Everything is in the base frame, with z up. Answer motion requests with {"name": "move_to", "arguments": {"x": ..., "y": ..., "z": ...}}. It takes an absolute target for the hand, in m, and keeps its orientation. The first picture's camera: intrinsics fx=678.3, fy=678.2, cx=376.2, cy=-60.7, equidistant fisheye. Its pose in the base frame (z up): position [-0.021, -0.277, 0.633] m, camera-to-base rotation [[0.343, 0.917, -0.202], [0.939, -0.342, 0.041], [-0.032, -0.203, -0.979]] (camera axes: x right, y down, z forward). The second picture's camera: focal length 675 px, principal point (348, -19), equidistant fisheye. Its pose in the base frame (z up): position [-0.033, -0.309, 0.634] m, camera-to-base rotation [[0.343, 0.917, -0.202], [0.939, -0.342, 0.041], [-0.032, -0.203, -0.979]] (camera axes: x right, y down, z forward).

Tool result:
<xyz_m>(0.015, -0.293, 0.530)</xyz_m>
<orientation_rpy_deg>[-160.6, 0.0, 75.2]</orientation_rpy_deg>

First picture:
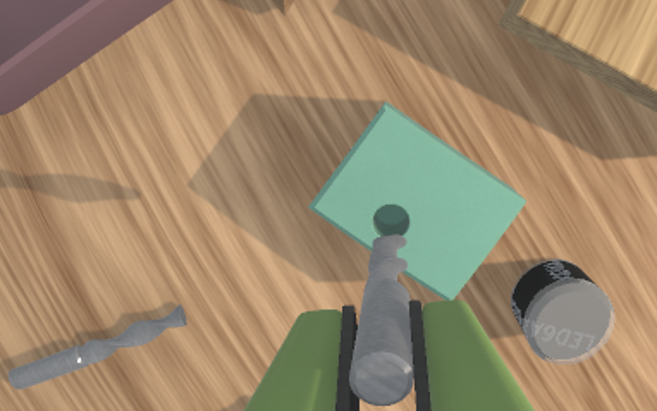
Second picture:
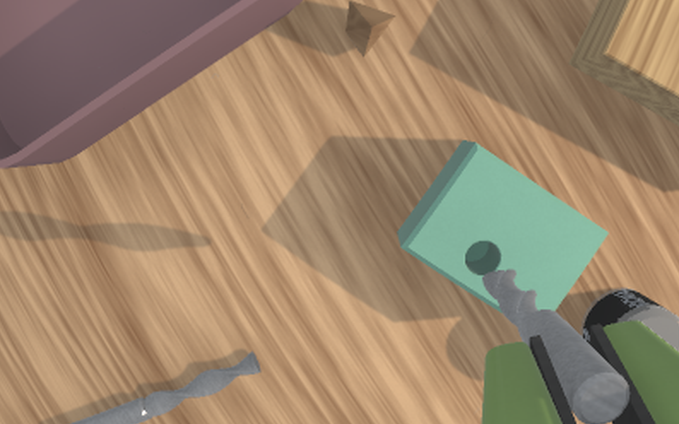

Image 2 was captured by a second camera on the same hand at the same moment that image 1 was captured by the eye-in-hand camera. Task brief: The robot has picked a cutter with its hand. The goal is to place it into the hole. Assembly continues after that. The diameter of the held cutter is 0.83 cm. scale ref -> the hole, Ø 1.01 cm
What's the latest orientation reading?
[-160.6, 0.0, 75.2]

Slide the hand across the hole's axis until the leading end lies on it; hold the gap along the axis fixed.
{"name": "move_to", "arguments": {"x": 0.015, "y": -0.293, "z": 0.530}}
